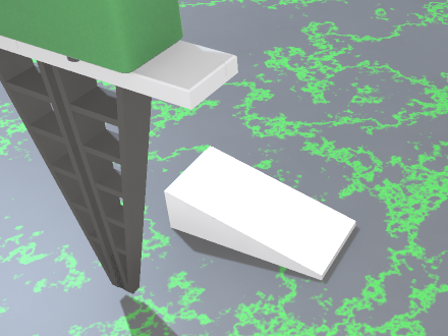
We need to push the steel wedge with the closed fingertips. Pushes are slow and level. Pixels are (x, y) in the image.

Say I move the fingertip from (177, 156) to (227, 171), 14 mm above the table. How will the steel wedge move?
It slides, and turns clockwise by about 15° (seen from above).
